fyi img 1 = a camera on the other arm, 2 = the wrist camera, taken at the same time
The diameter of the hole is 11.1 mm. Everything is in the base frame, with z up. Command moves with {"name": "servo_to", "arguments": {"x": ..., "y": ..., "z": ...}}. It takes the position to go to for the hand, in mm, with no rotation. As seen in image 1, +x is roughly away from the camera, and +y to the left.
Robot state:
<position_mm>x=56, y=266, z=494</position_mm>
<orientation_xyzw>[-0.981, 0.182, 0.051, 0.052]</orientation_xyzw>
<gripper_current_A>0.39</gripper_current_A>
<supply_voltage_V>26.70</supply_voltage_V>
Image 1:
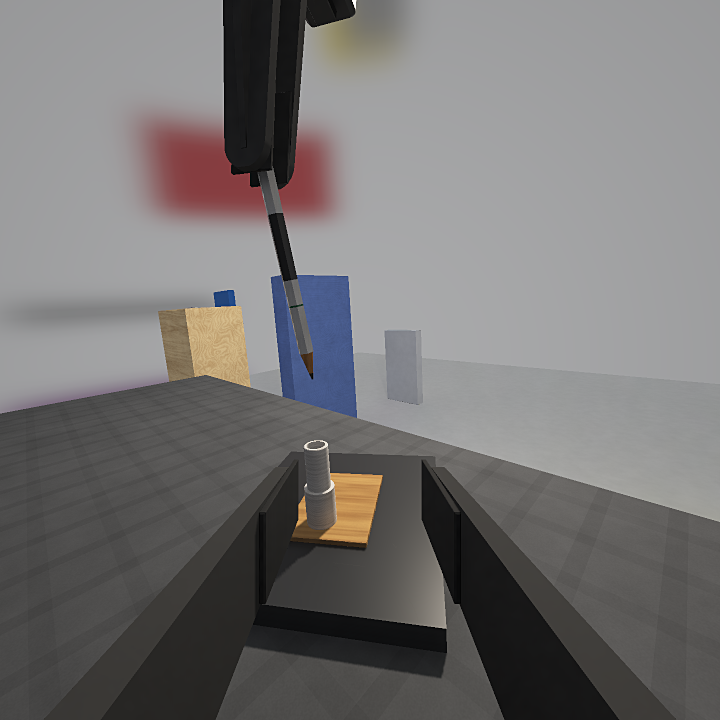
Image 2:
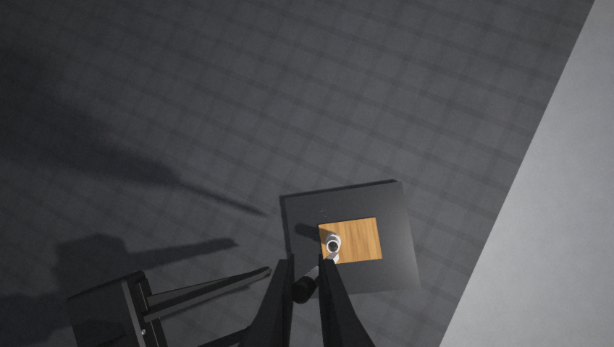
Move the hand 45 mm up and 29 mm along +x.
{"name": "servo_to", "arguments": {"x": 85, "y": 266, "z": 539}}
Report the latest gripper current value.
0.39 A
